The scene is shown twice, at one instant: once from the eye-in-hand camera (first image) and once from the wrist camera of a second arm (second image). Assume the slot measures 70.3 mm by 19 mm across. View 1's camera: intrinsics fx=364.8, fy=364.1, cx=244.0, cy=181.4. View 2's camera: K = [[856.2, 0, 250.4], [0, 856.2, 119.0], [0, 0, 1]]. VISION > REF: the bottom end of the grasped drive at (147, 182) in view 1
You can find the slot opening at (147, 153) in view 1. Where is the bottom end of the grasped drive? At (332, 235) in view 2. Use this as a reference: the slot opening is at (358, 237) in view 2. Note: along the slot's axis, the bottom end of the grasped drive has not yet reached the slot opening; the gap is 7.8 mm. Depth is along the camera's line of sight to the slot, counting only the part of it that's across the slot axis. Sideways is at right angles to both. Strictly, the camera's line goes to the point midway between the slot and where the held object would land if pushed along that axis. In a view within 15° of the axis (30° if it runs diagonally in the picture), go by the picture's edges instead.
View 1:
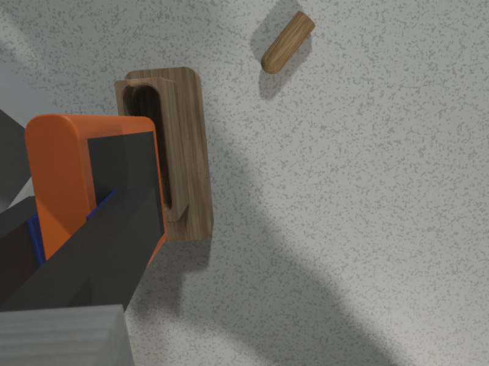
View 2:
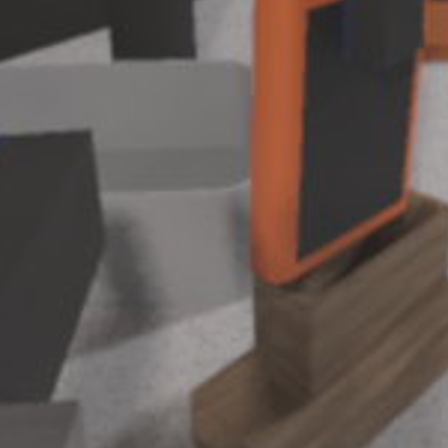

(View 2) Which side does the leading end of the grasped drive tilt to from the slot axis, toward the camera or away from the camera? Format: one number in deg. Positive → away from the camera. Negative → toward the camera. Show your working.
Leading end at (332, 235)
50 mm back along its center line: (341, 86)
If it were straight, that would be at (335, 87)
The difference has a component of 1.4 px away from the camera
At about 1.39 px/mm, that's 1.4 / 1.39 = 1.0 mm
Its rear end leans asin(1.0 / 50) = 1° that way, so its leading end points toward the camera
Final answer: -1

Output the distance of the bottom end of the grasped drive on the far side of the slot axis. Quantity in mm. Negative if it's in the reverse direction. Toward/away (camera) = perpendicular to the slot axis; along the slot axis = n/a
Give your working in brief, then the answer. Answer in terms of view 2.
View 2: leading end at (332, 235), slot at (358, 237)
View 1: leading end at (147, 182), slot at (147, 153)
Let g be the gap along the axis, d the offset away from view 2's camera, and s the offset to the right in view 2
s ≈ -8.2 mm
In view 2 it looks 0.4 mm out along the axis: 0.84 g + 0.55 d + 0.01 s = 0.4
In view 1 it looks 12.8 mm across the axis (down is positive): -0.96 d - 0.3 s = 12.8
Solving: g = 7.6 mm, d = -10.8 mm
Final answer: -10.8

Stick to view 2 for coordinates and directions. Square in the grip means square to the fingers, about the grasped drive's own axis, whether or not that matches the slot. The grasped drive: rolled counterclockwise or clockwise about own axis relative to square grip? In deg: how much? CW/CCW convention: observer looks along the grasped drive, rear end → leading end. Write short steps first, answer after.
Across its leading end, its midline runs from (315, 226) to (350, 243)
Square in the fingers, that would run from (315, 226) to (350, 243)
So it's rolled about 0°
Final answer: 0°

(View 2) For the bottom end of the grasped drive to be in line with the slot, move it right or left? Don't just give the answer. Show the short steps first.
Leading end at (332, 235), slot at (358, 237)
Gap along the axis ≈ 7.8 mm
Pushed straight in, it lands at (332, 255)
Its miss has a component of 26.0 px left
Scale that way ≈ 3.15 px/mm
Offset = 26.0 / 3.15 = 8.3 mm
Final answer: right

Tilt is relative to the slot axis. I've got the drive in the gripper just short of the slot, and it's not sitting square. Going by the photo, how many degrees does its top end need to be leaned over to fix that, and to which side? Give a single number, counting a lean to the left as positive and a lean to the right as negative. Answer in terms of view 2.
2°

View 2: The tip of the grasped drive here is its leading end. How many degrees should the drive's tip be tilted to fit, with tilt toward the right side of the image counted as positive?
2°
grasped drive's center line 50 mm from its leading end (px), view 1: (111, 204)
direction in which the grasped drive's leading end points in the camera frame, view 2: [-0.01, 0.91, 0.42]
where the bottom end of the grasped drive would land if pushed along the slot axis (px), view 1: (151, 179)
